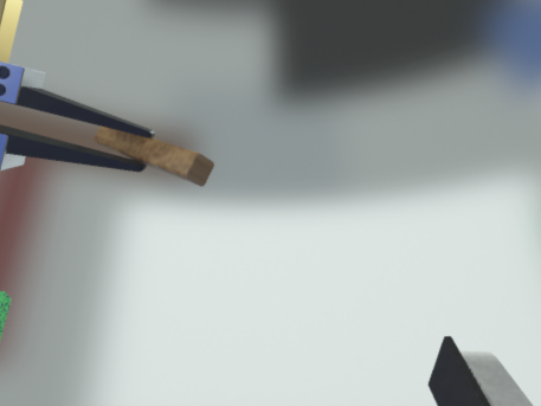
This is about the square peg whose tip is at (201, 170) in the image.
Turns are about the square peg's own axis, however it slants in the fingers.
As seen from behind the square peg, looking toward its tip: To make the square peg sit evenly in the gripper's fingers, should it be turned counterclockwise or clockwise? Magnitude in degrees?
clockwise, 18°
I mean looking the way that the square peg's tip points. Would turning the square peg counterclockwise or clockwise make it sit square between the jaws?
clockwise
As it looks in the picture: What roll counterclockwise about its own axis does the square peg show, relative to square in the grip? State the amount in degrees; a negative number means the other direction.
-18
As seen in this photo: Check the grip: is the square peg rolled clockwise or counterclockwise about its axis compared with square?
clockwise
